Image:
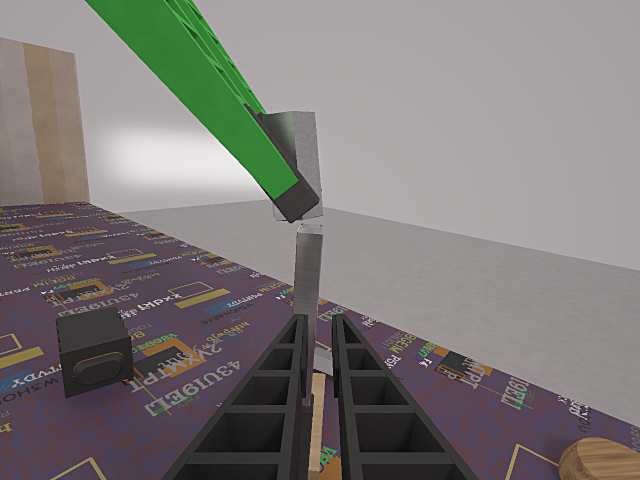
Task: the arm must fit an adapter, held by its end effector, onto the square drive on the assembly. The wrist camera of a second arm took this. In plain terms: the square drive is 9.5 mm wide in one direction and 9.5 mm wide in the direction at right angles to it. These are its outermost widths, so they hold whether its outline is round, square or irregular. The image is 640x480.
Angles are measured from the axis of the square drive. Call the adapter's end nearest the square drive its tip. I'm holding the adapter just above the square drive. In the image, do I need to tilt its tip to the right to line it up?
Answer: No

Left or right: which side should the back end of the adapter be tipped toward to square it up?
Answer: Right

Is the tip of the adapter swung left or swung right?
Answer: It's swung right.

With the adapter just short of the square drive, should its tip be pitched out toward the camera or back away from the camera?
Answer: Back away from the camera

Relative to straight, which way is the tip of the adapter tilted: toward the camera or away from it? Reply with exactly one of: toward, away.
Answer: toward

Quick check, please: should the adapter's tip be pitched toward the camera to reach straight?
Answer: No

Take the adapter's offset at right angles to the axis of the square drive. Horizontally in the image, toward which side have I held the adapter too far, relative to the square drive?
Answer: The left.

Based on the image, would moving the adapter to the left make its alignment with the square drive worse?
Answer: Yes

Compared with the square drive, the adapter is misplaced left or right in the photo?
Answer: Left
